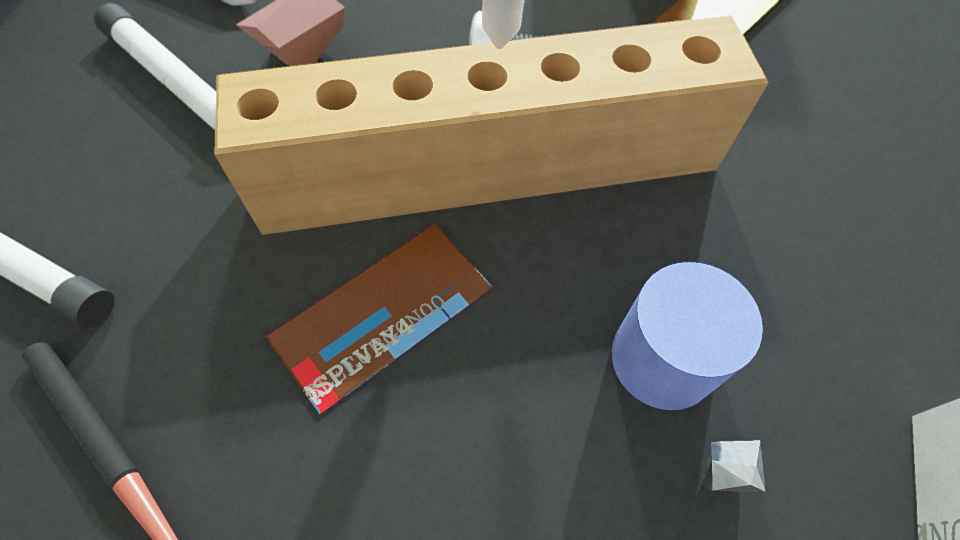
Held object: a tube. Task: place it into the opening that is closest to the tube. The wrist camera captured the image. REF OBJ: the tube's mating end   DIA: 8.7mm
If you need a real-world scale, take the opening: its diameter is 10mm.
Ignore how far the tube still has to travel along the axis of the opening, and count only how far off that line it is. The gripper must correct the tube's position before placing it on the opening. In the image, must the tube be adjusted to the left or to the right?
To the left
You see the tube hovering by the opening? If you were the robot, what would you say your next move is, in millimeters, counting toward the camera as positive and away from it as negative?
+1 mm
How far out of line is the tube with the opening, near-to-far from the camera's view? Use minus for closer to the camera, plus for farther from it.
+1 mm
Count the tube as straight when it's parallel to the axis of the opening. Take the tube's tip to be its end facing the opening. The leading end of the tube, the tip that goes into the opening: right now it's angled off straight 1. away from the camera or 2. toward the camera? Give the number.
1
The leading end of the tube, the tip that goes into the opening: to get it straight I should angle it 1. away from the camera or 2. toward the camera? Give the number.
2
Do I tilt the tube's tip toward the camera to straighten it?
Yes.
